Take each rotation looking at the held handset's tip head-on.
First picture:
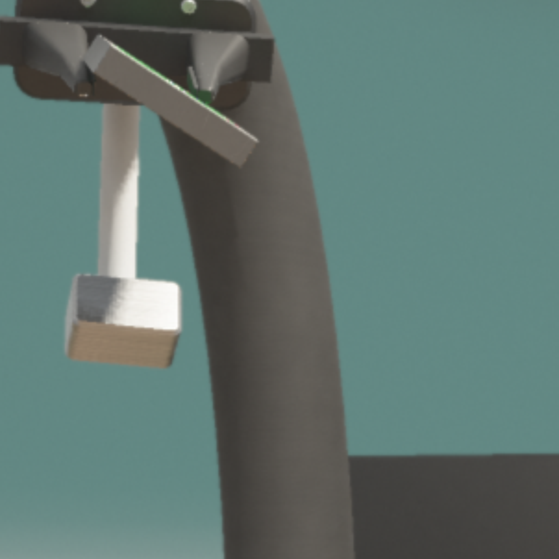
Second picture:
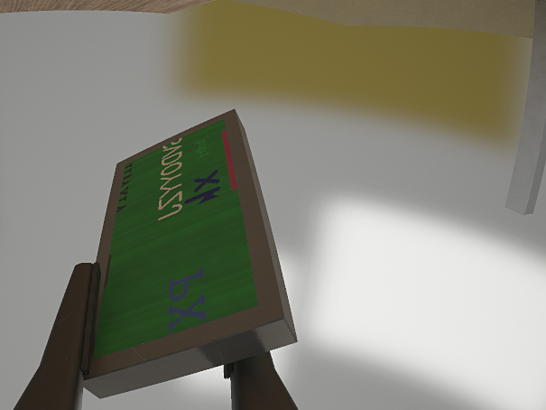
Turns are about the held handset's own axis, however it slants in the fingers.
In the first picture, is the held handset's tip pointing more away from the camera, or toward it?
Toward

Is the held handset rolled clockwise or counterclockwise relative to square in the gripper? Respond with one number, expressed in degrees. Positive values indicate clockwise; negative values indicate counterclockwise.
30

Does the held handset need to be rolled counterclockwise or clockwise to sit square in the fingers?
Counterclockwise
